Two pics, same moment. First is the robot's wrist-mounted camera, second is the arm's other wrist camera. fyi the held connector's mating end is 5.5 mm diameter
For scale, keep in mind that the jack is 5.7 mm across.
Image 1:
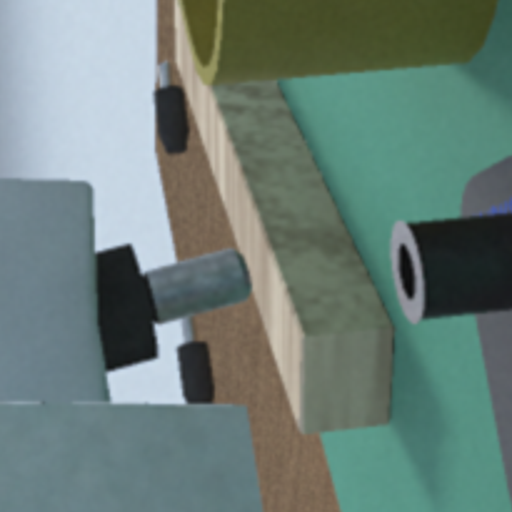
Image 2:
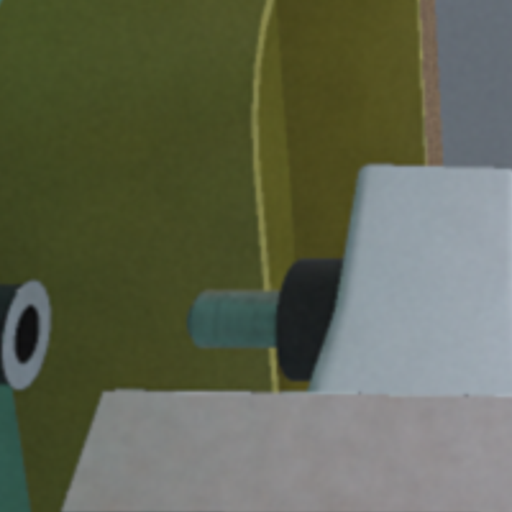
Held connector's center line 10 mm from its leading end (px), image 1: [153, 297]
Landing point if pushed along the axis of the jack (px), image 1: [400, 256]
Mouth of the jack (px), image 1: [407, 271]
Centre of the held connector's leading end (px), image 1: [246, 272]
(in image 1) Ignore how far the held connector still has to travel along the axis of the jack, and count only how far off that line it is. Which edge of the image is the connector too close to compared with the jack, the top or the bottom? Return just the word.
top
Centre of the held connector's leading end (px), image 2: [195, 319]
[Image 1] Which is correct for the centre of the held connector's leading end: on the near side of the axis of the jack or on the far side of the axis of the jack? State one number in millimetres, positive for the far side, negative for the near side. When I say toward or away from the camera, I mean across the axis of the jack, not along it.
+1.7
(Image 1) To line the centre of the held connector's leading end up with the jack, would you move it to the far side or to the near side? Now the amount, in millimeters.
1.7 mm to the near side
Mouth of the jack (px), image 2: [26, 334]
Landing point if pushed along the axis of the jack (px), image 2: [36, 317]
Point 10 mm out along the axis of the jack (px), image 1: [312, 281]
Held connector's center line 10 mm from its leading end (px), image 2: [289, 319]
